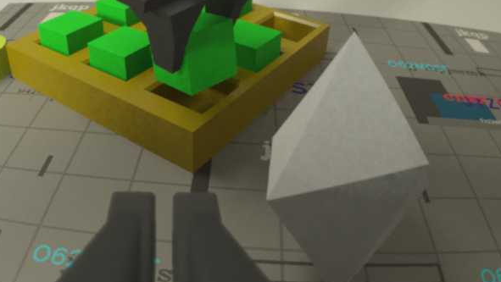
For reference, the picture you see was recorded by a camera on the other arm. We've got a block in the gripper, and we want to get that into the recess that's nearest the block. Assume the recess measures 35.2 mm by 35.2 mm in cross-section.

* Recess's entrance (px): (195, 85)
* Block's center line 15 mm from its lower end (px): (192, 50)
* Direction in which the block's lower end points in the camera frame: [0.13, 0.86, 0.49]
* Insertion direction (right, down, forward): [0.01, 0.82, 0.57]
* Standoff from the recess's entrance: 4.7 mm

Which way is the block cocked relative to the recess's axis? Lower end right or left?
Right

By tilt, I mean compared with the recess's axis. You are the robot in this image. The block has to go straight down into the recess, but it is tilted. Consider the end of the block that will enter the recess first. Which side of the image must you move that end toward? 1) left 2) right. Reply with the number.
1

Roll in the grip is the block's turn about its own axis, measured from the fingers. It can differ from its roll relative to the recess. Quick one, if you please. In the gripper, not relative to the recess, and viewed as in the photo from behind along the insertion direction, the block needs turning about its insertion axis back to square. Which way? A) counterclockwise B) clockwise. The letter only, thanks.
A

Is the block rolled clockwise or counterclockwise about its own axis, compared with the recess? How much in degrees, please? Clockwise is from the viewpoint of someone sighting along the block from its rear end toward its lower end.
13° clockwise

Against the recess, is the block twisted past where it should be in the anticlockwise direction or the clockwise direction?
clockwise

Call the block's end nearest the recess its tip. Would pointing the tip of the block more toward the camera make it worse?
Yes

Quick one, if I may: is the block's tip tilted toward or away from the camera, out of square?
Toward
